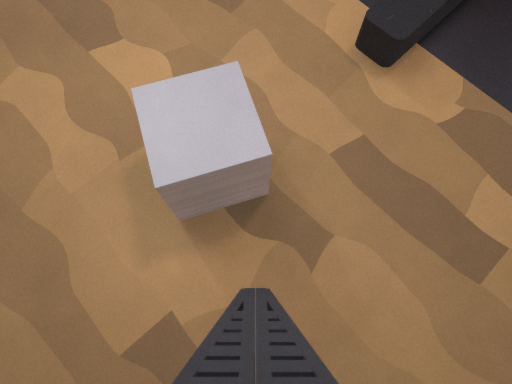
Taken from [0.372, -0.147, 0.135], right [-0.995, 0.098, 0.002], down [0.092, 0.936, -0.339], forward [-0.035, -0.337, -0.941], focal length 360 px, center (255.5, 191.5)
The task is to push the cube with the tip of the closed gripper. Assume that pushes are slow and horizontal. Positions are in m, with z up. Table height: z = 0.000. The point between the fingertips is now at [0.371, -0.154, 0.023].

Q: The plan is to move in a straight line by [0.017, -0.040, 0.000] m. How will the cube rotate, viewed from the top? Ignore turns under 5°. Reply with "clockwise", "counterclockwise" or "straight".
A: clockwise
